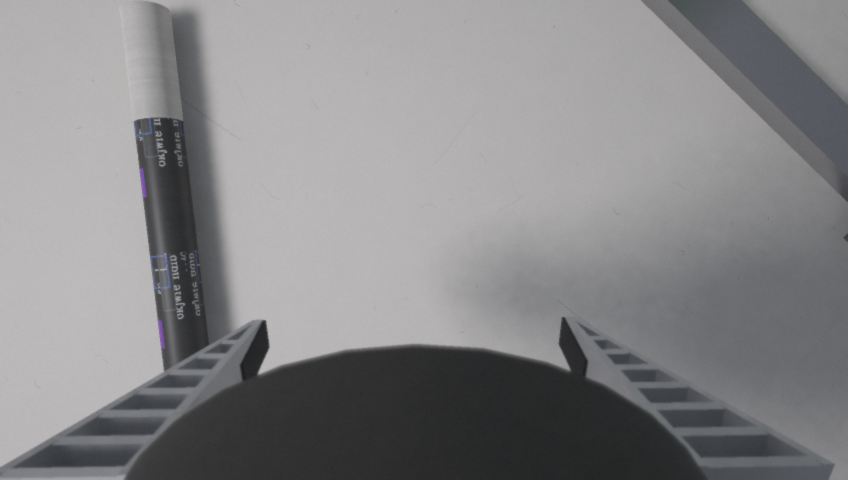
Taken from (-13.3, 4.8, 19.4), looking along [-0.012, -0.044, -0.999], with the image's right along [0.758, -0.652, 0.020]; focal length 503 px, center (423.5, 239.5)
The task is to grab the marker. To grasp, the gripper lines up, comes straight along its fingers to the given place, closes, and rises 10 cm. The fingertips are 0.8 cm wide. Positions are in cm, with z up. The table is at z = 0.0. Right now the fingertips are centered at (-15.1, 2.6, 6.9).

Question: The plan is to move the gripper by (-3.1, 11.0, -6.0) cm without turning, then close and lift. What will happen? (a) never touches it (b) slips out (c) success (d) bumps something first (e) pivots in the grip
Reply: c

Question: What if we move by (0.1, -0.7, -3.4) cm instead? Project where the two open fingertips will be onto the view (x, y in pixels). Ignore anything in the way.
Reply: (316, 323) and (545, 321)

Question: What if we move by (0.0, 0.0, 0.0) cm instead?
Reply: (269, 332) and (560, 329)
